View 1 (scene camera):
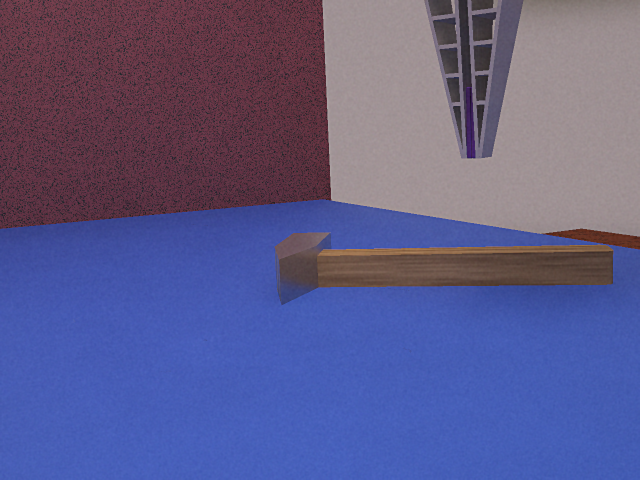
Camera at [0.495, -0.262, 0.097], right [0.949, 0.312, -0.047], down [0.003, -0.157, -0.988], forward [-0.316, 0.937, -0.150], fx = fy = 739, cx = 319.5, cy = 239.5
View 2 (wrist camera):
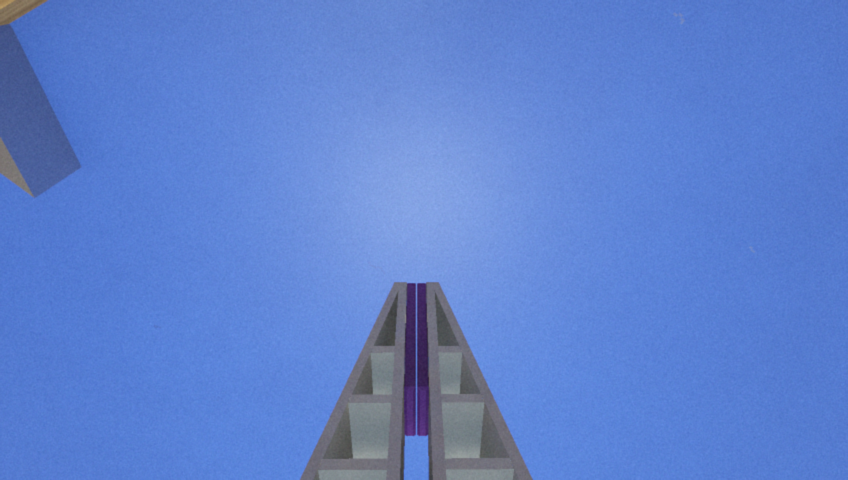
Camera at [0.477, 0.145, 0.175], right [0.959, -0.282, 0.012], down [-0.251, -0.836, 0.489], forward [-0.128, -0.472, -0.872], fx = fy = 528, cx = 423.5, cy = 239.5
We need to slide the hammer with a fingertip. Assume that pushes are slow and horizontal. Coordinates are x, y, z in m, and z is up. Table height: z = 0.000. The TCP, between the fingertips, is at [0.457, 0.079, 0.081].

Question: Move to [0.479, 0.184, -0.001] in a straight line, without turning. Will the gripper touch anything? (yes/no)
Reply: yes
